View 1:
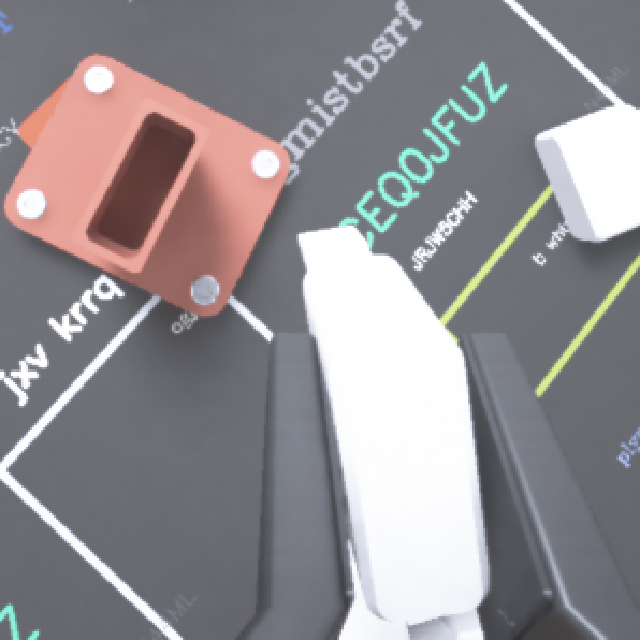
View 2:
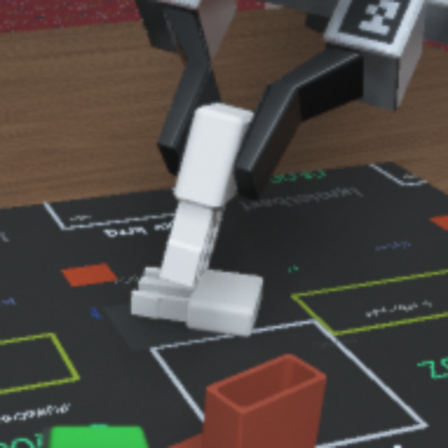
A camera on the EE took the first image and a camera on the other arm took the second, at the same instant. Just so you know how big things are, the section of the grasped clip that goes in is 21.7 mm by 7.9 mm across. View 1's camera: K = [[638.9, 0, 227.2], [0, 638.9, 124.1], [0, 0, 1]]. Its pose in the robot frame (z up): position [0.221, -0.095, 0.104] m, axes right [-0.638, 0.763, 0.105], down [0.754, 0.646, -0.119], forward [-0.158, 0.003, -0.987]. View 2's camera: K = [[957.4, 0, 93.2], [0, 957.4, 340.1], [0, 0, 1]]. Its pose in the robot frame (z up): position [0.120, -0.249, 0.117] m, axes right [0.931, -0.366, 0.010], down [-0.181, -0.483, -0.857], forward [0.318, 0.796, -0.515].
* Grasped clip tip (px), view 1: [335, 295]
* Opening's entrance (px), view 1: [142, 184]
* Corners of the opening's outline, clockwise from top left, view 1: [149, 108], [200, 133], [134, 263], [81, 237]
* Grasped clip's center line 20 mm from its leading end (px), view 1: [366, 370]
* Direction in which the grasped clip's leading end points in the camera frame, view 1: [0.00, -0.15, 0.99]
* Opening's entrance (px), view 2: [267, 382]
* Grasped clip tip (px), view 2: [184, 273]
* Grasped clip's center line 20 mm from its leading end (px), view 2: [206, 191]
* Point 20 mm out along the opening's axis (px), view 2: [276, 302]
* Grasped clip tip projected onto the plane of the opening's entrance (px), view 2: [181, 319]
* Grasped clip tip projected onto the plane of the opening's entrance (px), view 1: [314, 284]
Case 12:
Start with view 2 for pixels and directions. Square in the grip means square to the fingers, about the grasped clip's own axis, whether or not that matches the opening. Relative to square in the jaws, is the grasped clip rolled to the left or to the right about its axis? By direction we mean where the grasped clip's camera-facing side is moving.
Right
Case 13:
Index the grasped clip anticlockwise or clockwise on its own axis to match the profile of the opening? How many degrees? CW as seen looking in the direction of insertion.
36.7° clockwise
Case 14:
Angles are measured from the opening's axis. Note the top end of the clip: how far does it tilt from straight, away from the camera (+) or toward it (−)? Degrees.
12.8°
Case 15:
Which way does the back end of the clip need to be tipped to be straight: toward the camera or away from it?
The back end needs to be tipped toward the camera.
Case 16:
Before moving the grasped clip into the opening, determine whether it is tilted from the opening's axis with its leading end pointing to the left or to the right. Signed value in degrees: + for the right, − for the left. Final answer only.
-10.6
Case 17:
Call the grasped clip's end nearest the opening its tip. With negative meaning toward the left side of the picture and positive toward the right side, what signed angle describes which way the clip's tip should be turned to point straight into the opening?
+10.6°
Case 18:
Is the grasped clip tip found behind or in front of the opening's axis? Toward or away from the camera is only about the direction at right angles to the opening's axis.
Behind
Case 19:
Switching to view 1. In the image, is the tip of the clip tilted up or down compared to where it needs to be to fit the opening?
up
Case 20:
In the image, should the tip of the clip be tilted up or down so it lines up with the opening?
down
